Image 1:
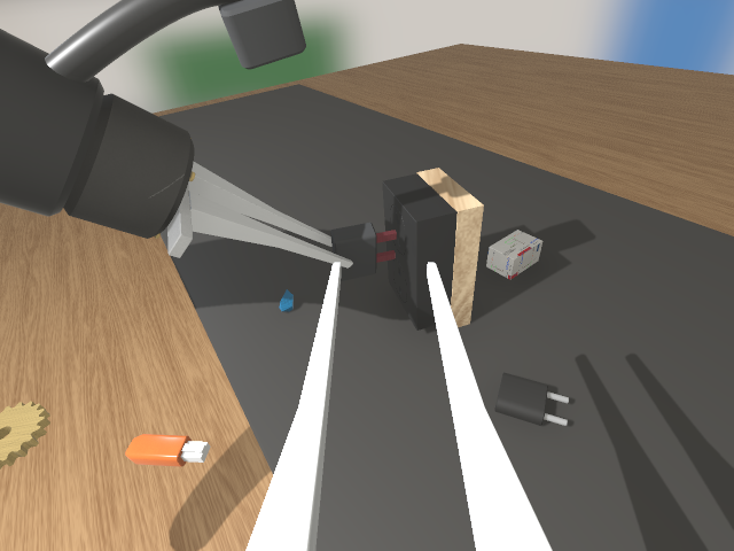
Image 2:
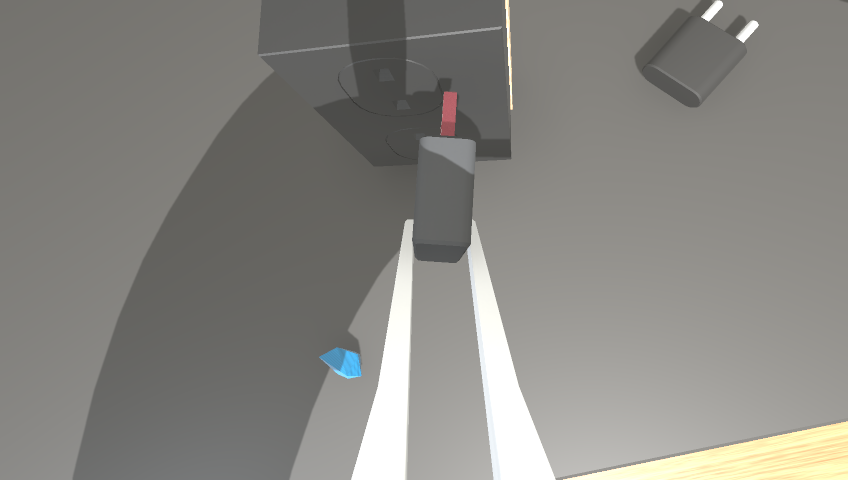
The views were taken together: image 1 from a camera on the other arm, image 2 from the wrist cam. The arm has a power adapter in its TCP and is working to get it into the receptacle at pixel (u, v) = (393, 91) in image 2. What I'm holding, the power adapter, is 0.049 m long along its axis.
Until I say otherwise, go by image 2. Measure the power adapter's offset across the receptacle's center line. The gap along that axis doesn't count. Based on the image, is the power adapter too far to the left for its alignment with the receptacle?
No
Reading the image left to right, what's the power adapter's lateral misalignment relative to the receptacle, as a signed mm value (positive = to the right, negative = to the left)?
+19 mm
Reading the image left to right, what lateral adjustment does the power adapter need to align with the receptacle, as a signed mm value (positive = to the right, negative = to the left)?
-19 mm
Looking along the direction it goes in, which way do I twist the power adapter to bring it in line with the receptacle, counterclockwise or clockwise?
Twist it 12° counterclockwise.
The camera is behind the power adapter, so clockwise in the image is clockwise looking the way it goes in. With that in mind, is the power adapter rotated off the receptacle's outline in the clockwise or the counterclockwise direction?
It's rotated off in the clockwise direction.
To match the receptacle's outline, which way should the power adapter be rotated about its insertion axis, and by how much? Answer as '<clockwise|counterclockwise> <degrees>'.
counterclockwise 12
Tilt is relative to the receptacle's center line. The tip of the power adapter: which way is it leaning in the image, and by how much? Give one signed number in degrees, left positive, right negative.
-3°
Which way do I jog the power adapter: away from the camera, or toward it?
away
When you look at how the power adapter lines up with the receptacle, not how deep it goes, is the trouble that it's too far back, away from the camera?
No
